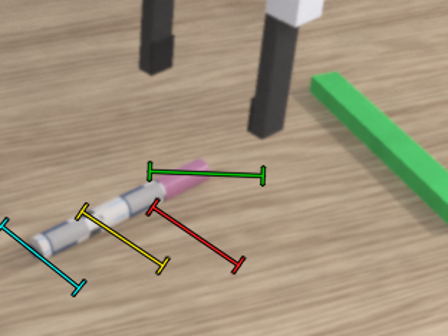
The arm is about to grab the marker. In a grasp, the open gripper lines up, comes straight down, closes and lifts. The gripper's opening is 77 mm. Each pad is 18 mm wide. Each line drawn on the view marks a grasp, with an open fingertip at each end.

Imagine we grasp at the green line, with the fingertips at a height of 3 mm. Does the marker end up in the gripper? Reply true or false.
false
